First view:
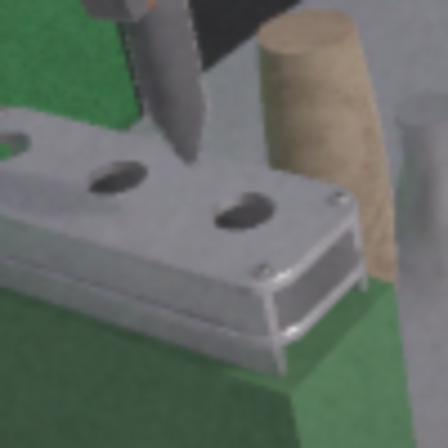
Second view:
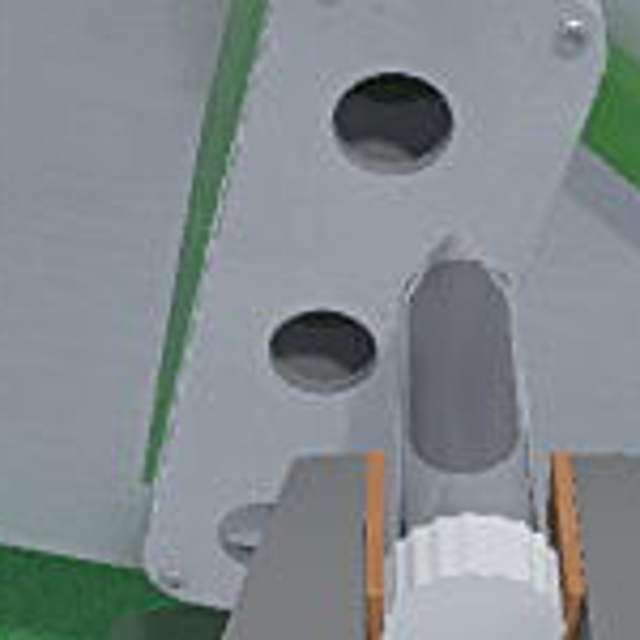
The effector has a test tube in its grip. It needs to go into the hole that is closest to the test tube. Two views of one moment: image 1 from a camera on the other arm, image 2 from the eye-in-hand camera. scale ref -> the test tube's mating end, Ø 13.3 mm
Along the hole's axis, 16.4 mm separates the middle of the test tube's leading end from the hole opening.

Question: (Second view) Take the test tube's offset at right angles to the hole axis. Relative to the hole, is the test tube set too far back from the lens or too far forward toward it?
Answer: Too far back from the lens, 6.2 mm.

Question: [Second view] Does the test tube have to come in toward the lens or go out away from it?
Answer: in
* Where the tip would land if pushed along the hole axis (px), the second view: (450, 165)
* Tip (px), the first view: (191, 164)

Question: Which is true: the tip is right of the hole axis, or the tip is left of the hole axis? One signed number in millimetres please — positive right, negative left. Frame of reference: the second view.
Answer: +7.0
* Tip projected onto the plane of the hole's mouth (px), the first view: (206, 227)
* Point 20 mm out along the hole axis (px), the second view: (392, 219)
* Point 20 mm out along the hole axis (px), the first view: (226, 134)

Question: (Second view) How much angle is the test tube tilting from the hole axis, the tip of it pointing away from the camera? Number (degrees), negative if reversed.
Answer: 0.0
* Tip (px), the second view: (454, 243)
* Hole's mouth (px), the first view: (243, 211)
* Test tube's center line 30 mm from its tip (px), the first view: (160, 35)
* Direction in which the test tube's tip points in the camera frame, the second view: [0.00, -0.60, 0.80]
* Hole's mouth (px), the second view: (392, 125)
